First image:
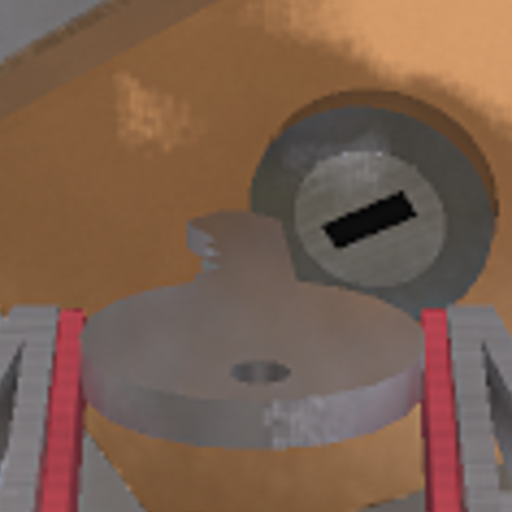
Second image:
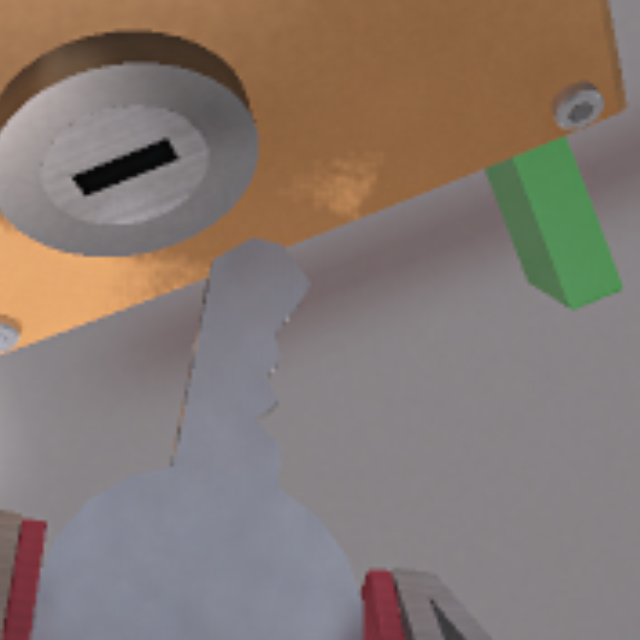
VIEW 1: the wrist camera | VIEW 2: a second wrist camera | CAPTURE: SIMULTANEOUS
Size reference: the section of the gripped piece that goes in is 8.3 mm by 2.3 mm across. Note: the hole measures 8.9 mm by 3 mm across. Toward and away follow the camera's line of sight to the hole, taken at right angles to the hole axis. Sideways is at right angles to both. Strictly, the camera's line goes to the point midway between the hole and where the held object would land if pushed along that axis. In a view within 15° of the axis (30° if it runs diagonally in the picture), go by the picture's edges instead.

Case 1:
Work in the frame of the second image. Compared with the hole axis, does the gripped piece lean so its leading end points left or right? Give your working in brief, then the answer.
Leading end at [264, 247]
30 mm back along its center line: [205, 587]
If it were straight, that would be at [350, 562]
The difference has a component of 147.6 px left
At about 13.97 px/mm, that's 147.6 / 13.97 = 10.6 mm
Its back end leans asin(10.6 / 30) = 21° that way, so its leading end points right
Answer: right
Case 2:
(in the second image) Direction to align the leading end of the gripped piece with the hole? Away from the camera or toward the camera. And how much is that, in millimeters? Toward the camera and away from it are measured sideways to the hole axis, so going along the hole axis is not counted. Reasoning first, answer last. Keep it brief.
The second image: leading end at [264, 247], hole at [125, 167]
The first image: leading end at [231, 223], hole at [369, 220]
Let g be the gap along the axis, d the offset away from the second image's camera, and s the offset to the right in the second image
s ≈ 9.9 mm
In the second image it looks 8.8 mm out along the axis: 0.72 g + 0.69 d - 0.04 s = 8.8
In the first image it looks 4.8 mm out along the axis: 0.5 g - 0.69 d + 0.52 s = 4.8
Solving: g = 7.3 mm, d = 5.8 mm
Answer: toward, 5.8 mm
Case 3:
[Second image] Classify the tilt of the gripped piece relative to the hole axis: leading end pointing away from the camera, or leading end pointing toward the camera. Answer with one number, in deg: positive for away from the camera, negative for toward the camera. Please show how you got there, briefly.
If it were straight, the gripped piece would be seen about 51° from end-on
It's seen about 58° from end-on
Its back end leans 58 - 51 = 7° away from the camera, so its leading end points toward the camera
Answer: -7
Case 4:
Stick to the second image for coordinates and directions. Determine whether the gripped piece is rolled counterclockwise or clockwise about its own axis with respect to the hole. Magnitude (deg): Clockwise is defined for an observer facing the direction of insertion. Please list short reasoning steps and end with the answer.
Across its leading end, its midline runs from [250, 244] to [278, 251]
Matched to the hole, that would run from [250, 248] to [278, 246]
So it's rolled about 32° clockwise
Answer: clockwise, 32°
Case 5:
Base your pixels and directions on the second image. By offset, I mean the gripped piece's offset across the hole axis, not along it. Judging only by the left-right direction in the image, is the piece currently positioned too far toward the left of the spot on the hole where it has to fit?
No
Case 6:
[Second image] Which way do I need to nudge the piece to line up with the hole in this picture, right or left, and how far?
Left, 9.9 mm
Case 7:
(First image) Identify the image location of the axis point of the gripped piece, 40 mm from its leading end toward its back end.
[258, 394]
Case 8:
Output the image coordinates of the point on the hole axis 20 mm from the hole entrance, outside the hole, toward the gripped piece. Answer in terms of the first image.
[324, 332]
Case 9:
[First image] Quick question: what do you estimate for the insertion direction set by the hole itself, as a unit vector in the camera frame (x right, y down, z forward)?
[0.24, -0.58, 0.78]
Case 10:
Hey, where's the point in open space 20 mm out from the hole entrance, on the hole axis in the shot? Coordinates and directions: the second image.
[161, 356]
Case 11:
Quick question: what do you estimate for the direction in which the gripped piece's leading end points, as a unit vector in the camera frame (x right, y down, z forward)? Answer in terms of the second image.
[0.17, -0.77, 0.61]
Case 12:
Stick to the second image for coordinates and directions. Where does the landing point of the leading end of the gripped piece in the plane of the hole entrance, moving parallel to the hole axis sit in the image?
[247, 185]
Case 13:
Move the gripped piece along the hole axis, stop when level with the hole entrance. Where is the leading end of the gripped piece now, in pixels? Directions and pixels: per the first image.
[251, 187]
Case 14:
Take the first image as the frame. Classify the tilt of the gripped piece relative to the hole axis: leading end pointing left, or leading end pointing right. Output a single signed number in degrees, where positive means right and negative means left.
-11
